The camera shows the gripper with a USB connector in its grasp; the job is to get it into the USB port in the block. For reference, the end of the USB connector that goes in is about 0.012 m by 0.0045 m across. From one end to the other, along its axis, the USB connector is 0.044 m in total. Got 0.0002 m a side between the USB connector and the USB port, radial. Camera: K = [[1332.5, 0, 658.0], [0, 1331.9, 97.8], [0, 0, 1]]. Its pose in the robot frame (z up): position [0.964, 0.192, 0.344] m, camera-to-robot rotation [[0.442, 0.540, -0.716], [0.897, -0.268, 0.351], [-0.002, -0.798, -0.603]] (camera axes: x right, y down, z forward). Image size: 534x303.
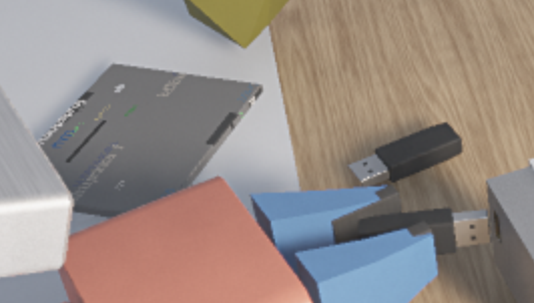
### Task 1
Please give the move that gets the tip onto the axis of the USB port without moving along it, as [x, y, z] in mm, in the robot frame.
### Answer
[1.0, 0.0, -0.3]
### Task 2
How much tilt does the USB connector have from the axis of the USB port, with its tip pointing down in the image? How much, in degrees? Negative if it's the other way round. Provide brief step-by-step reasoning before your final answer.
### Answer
Tip at [489, 226]
10 mm back along its center line: [460, 229]
If it were straight, that would be at [461, 234]
The difference has a component of 5.8 px up in the image
At about 2.91 px/mm, that's 5.8 / 2.91 = 2.0 mm
Its rear end leans asin(2.0 / 10) = 12° that way, so its tip points down in the image
Answer: 12
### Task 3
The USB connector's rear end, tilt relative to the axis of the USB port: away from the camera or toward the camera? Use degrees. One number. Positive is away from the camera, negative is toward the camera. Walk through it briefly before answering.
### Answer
If it were straight, the USB connector would be seen about 78° from end-on
It's seen about 91° from end-on
Its rear end leans 91 - 78 = 13° away from the camera, so its tip points toward the camera
Answer: 13
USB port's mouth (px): [497, 226]
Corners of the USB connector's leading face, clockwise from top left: [487, 208], [490, 234], [491, 243], [488, 217]
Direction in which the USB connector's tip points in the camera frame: [0.99, -0.10, 0.11]
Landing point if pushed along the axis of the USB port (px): [496, 223]
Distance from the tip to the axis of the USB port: 1.0 mm
